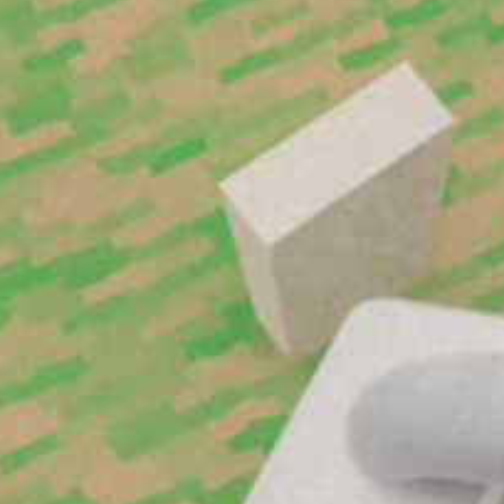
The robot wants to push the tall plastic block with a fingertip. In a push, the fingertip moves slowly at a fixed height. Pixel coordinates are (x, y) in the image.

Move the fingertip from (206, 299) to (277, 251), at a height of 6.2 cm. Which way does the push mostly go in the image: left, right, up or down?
right

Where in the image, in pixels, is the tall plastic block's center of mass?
(341, 232)

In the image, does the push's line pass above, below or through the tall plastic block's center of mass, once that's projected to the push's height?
Through it

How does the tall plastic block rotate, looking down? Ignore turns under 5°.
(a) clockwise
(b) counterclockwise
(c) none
c
